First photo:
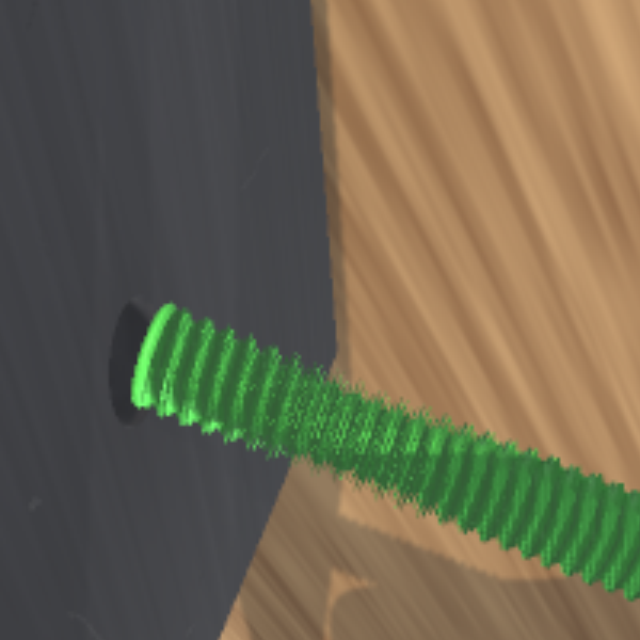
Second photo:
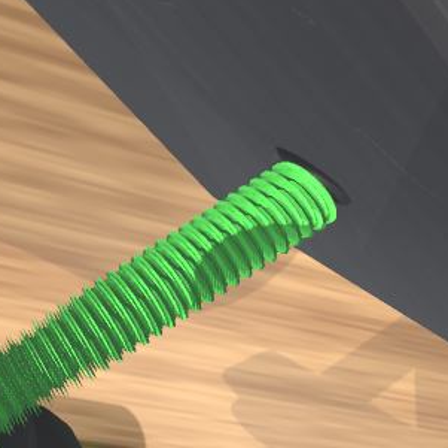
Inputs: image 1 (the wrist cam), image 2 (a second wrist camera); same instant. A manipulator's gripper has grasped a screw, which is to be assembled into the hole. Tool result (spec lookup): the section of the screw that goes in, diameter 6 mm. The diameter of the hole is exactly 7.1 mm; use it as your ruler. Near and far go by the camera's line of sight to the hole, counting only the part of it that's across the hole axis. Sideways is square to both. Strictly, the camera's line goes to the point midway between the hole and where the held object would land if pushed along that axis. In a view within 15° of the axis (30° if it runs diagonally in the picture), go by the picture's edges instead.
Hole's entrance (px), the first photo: [136, 363]
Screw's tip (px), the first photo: [149, 353]
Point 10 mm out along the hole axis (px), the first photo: [309, 386]
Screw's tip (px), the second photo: [307, 190]
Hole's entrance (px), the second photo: [308, 175]
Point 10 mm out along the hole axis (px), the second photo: [232, 261]
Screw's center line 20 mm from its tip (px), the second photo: [116, 314]
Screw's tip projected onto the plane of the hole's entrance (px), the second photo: [314, 181]
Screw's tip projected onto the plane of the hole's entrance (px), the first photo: [132, 351]
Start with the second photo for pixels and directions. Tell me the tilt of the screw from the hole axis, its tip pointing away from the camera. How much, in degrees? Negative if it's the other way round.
+14
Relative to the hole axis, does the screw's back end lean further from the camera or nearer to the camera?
Nearer
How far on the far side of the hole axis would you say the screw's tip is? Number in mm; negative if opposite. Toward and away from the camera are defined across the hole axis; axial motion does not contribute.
+0.6
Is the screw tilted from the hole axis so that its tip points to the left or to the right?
Right
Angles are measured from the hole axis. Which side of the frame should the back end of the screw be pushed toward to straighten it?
Right
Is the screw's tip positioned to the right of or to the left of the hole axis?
Right
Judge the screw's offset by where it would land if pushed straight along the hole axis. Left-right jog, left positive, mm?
0.6 mm
